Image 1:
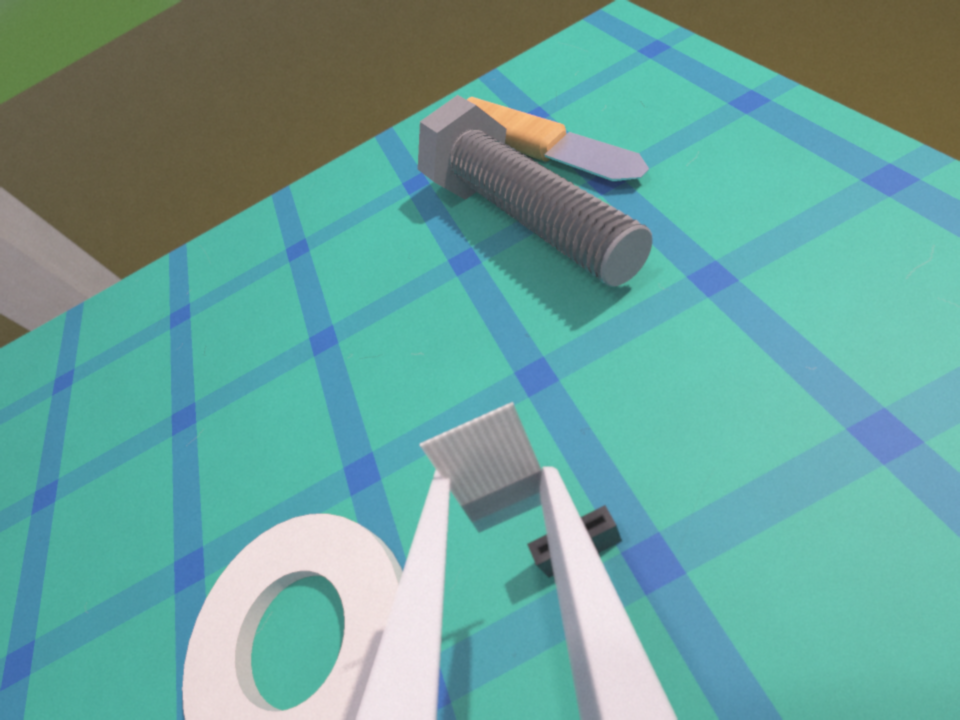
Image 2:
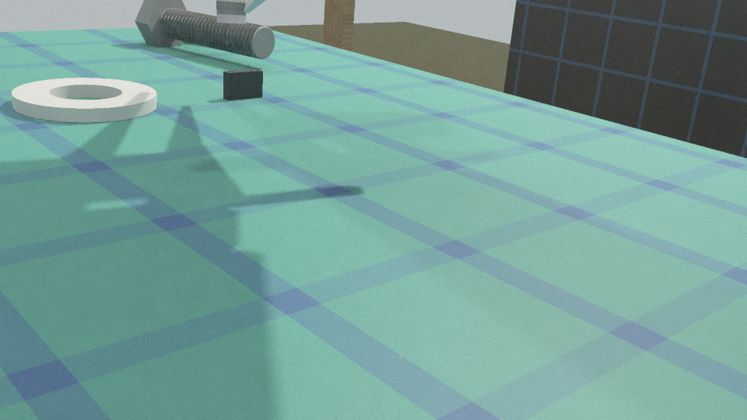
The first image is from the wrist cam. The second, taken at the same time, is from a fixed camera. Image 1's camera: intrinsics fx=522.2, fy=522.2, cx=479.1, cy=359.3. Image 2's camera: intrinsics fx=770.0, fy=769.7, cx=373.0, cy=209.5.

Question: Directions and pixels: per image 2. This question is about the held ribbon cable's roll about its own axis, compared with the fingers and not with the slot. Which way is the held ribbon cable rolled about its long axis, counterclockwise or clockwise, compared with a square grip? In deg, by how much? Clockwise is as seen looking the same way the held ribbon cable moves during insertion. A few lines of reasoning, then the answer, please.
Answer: Across its leading end, its midline runs from (217, 22) to (245, 24)
Square in the fingers, that would run from (215, 22) to (247, 23)
So it's rolled about 16° counterclockwise
=> Counterclockwise, 16°

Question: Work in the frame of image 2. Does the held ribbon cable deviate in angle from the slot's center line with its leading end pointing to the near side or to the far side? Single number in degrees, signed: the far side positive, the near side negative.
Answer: -11

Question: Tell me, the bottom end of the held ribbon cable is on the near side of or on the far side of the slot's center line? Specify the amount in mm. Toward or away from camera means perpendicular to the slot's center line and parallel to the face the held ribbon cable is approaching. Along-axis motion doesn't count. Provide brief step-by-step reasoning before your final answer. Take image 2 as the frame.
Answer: Image 2: leading end at (231, 23), slot at (243, 71)
Image 1: leading end at (515, 514), slot at (570, 534)
Let g be the gap along the axis, d the offset away from image 2's camera, and s the offset to the right in image 2
s ≈ -6.1 mm
In image 2 it looks 22.4 mm out along the axis: 0.98 g + 0.19 d = 22.4
In image 1 it looks 8.1 mm out along the axis: 0.3 g + 0.77 d - 0.56 s = 8.1
Solving: g = 23.4 mm, d = -3.1 mm
=> Near side, 3.1 mm

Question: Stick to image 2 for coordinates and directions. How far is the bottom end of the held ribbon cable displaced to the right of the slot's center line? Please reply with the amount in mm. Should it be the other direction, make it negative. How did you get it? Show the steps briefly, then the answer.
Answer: Leading end at (231, 23), slot at (243, 71)
Gap along the axis ≈ 23.4 mm
Pushed straight in, it lands at (231, 71)
Its miss has a component of 12.5 px left
Scale that way ≈ 2.06 px/mm
Offset = 12.5 / 2.06 = 6.1 mm
=> -6.1
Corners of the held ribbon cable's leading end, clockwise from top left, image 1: (477, 529), (552, 496), (554, 499), (478, 533)
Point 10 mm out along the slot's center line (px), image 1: (562, 521)
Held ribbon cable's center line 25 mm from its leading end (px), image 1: (472, 435)
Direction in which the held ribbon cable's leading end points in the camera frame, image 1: [0.31, 0.68, 0.66]
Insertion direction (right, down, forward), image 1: [0.31, 0.53, 0.79]
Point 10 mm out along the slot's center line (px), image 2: (243, 50)
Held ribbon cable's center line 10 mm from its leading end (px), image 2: (231, 1)
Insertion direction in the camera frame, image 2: [-0.08, 0.93, 0.35]
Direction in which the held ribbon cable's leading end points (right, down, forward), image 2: [-0.01, 0.98, 0.18]
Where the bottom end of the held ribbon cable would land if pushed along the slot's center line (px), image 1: (542, 546)

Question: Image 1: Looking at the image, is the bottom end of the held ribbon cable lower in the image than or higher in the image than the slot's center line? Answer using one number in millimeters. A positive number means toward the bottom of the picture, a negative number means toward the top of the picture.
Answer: +2.1

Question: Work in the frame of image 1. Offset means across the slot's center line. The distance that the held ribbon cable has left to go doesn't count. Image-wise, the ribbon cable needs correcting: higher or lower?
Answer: Higher
